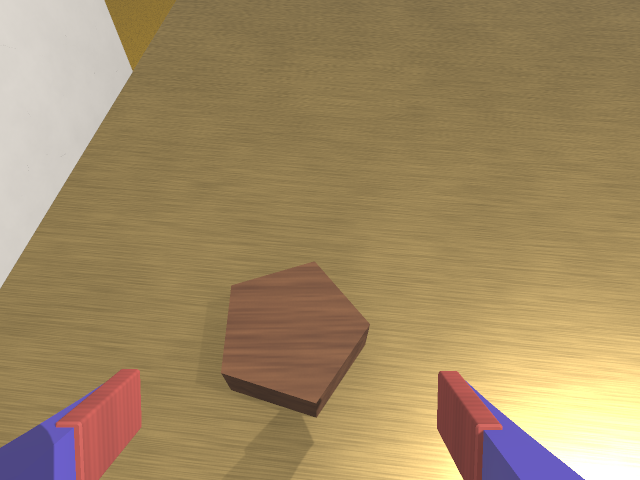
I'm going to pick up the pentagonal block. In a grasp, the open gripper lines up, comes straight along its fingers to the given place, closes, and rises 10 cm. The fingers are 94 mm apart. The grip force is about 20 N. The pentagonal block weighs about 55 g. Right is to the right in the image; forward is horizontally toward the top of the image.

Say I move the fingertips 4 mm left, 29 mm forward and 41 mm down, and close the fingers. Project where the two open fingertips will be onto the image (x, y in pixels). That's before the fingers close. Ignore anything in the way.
[181, 355] and [396, 356]

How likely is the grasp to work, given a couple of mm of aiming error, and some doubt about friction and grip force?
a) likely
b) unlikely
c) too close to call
b

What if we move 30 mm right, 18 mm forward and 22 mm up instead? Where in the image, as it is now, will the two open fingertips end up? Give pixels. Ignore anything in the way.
[230, 316] and [543, 318]

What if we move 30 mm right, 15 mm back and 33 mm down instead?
[244, 466] and [505, 467]
